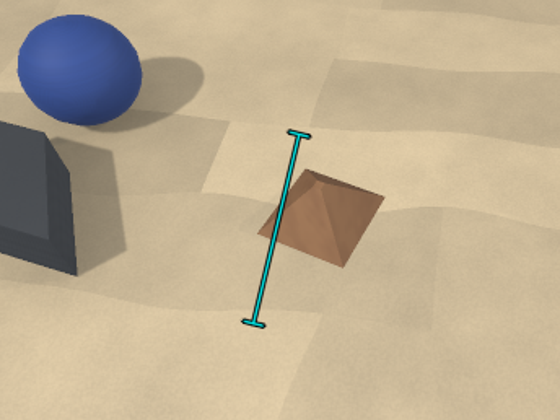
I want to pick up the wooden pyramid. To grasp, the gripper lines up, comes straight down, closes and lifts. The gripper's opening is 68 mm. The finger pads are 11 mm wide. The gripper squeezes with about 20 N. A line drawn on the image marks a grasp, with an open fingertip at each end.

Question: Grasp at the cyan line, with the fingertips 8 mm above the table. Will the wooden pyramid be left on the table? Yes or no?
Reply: Yes
